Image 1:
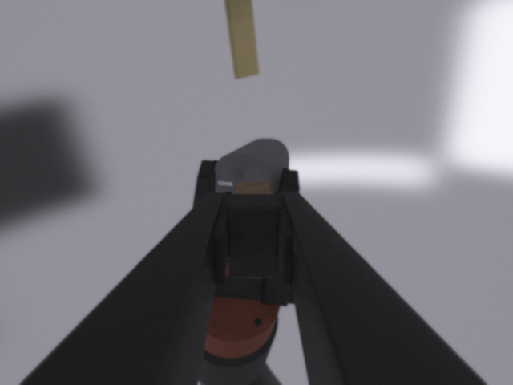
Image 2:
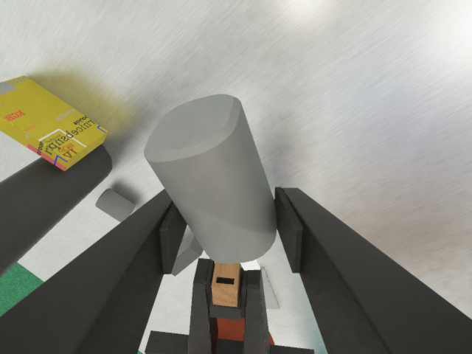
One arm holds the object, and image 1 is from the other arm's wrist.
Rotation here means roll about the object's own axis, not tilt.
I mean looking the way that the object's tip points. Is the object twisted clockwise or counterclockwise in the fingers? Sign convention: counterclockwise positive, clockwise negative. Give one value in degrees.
-8.9
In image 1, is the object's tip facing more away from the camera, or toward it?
Toward
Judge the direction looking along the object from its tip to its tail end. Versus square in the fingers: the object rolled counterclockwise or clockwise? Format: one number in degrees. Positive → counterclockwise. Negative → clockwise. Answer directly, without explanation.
8.9
